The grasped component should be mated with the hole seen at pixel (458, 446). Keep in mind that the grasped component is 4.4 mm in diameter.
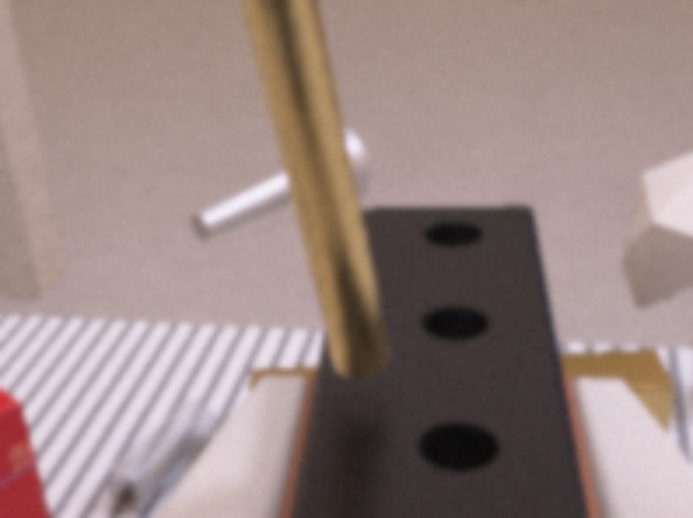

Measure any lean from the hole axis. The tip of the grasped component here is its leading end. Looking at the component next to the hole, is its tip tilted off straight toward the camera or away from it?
Its tip is tilted off away from the camera.
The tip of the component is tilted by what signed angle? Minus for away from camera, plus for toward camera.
-14°
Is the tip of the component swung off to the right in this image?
Yes.
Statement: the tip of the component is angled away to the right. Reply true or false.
true
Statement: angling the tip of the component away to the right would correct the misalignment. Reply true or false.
false
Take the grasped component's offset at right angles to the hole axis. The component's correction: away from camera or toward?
Toward the camera.
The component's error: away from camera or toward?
Away from the camera.
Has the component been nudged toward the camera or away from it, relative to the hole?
Away from it
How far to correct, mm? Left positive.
-7.0 mm
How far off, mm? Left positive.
7.0 mm
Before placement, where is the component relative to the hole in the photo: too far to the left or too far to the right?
It's too far to the left.
